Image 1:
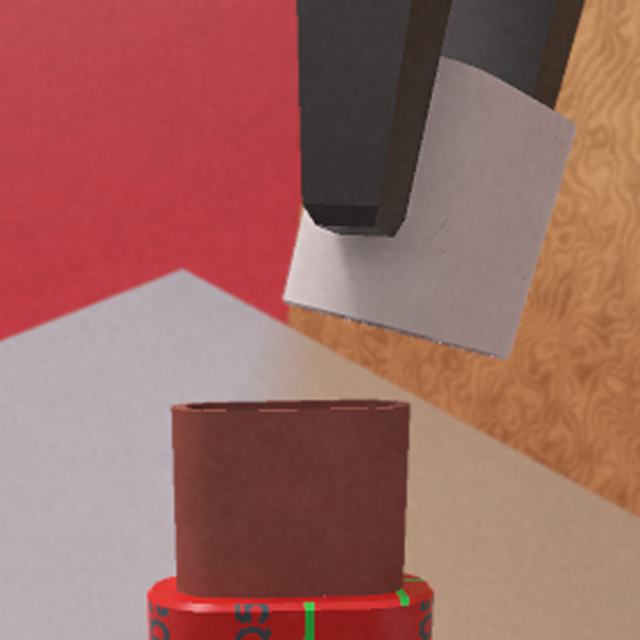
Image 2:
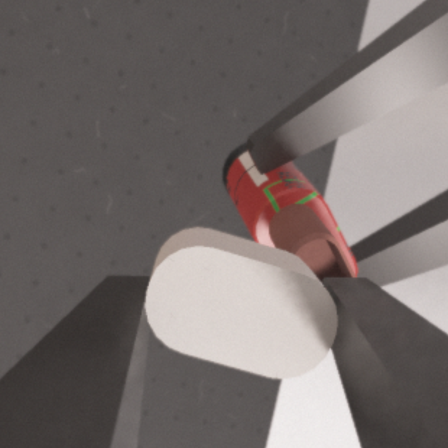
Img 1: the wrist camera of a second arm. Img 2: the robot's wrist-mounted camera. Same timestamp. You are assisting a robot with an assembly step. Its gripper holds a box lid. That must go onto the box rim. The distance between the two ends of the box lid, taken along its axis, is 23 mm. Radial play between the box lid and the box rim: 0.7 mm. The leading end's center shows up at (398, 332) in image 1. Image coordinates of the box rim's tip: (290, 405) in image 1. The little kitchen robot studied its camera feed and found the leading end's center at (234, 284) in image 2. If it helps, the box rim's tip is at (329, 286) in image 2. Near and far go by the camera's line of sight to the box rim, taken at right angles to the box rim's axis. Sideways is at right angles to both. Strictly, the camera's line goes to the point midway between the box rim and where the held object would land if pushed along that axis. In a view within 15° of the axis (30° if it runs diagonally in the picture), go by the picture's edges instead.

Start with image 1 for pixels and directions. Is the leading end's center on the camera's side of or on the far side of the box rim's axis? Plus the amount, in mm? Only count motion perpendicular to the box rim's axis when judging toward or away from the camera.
16 mm to the far side

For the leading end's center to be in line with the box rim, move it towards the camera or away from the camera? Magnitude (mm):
16 mm towards

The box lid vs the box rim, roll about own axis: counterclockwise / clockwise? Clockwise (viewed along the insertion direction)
Counterclockwise

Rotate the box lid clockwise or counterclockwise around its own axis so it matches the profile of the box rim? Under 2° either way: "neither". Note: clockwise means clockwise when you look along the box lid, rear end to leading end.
Clockwise

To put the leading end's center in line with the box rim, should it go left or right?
Left

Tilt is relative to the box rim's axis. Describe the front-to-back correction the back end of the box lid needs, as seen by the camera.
Leaning toward the camera

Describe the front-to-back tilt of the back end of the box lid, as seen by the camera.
Leaning away from the camera

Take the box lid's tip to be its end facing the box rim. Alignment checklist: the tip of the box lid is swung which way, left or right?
left

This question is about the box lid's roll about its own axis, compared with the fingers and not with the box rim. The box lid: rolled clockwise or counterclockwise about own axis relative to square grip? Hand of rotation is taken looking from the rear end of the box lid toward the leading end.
Clockwise

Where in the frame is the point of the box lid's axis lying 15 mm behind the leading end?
(440, 178)

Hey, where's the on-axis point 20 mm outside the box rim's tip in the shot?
(291, 172)

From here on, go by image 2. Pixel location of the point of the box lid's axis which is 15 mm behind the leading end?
(239, 302)

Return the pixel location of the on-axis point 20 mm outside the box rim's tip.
(361, 333)

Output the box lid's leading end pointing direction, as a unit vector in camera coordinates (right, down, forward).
[-0.03, -0.23, 0.97]

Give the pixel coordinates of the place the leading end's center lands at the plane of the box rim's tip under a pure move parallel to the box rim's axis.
(229, 272)

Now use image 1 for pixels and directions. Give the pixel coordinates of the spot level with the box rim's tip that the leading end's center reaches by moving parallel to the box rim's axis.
(396, 391)
